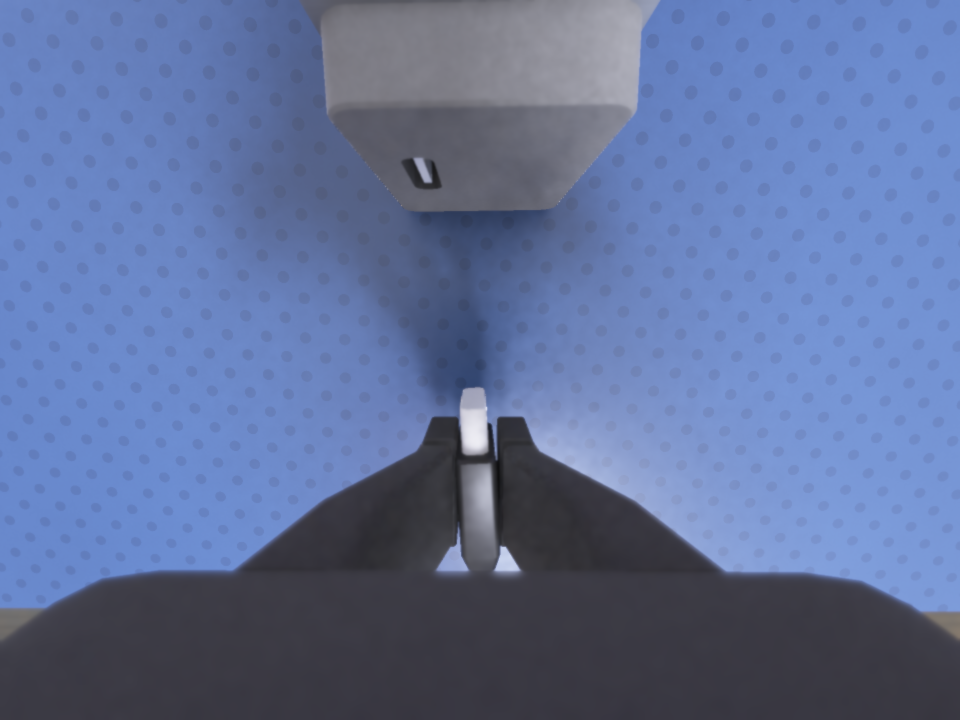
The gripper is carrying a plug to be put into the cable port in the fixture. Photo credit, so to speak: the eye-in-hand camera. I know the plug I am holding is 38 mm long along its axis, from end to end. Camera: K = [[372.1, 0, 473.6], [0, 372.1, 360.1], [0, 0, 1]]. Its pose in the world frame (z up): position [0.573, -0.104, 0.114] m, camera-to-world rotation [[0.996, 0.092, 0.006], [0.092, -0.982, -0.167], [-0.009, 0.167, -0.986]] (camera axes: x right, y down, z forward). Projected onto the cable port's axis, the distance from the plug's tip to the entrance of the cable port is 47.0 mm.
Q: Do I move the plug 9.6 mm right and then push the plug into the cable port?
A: Not yet. That move goes the wrong way. Swing the plug's tail end 2° left, pivoting on its tip. Move the plug 9.6 mm left. Then slide it straight in.
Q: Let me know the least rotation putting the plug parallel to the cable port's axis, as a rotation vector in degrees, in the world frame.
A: [0, 0, -2]
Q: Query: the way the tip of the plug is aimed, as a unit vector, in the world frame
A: [-0.15, 0.99, 0.00]
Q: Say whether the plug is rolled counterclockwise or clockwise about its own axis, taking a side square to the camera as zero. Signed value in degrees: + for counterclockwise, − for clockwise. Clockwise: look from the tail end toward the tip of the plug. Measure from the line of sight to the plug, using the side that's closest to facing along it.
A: 1
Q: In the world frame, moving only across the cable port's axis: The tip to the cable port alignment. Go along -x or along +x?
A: -x
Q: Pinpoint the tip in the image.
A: (473, 397)
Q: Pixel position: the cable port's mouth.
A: (423, 175)
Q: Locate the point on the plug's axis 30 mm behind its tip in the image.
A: (480, 518)
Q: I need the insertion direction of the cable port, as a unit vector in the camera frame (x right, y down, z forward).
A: [-0.01, -0.99, -0.17]
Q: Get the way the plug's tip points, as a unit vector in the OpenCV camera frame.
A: [-0.05, -0.99, -0.16]
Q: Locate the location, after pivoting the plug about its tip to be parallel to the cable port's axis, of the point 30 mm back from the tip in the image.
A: (474, 518)
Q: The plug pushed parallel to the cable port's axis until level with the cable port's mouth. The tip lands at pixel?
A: (470, 176)
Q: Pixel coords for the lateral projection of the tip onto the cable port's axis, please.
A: (430, 398)
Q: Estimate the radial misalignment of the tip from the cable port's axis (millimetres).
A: 9.6 mm
